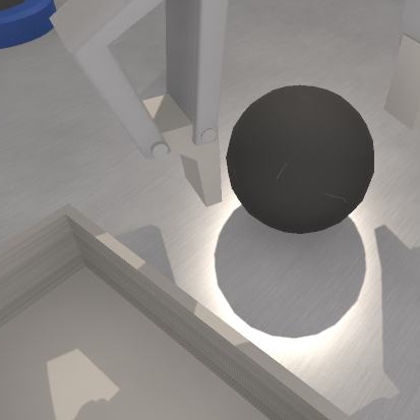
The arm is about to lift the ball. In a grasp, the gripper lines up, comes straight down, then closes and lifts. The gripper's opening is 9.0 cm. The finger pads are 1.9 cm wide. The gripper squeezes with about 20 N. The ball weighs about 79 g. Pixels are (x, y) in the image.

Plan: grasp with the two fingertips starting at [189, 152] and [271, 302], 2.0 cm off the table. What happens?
A finger catches its edge, and pushes it aside.
